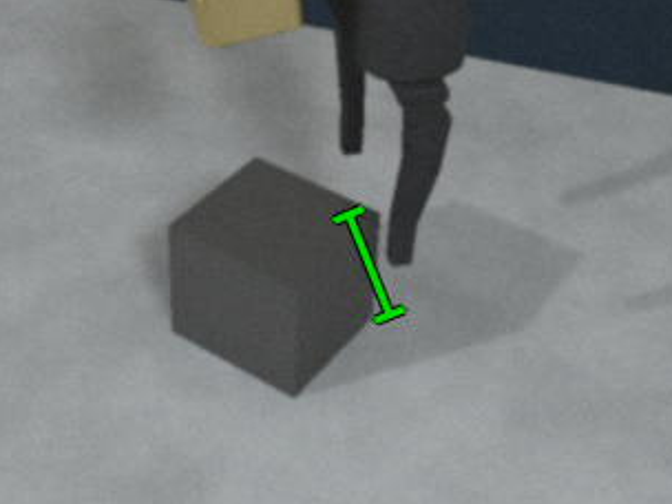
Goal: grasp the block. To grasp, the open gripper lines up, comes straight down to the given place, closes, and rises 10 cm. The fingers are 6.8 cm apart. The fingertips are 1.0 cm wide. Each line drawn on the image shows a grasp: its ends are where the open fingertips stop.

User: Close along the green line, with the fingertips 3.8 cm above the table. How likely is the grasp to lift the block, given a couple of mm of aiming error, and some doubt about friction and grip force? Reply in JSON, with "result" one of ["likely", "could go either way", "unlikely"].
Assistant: {"result": "unlikely"}
